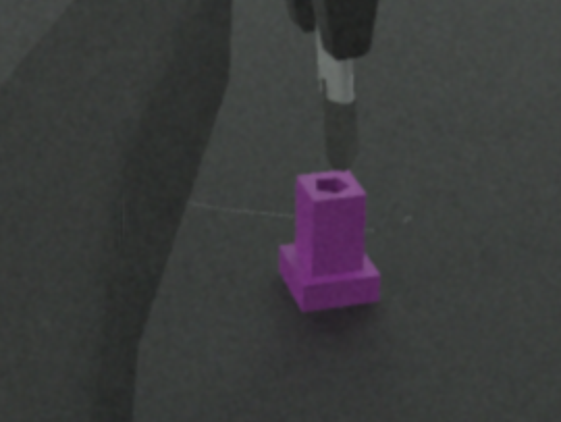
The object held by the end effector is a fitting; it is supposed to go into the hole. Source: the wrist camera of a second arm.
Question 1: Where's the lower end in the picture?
x=341, y=169
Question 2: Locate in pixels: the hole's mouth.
x=331, y=185
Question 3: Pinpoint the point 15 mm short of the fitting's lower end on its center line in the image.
x=335, y=75
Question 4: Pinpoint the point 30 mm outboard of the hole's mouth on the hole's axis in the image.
x=335, y=2
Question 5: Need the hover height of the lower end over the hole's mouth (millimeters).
4.1 mm
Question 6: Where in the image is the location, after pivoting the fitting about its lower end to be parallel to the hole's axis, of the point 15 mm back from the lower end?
x=344, y=77
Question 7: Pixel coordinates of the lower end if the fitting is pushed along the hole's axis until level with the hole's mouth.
x=340, y=193
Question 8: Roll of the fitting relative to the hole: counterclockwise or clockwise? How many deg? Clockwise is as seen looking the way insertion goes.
Unclear from this view: probably between 21° clockwise and 8° counterclockwise. A closer look or another angle would help.
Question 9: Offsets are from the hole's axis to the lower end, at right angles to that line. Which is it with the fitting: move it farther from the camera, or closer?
Move it farther from the camera, 2.8 mm.
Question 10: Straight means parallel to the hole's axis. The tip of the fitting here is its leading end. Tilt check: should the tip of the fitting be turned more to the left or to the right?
left
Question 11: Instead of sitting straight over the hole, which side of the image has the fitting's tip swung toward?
Right
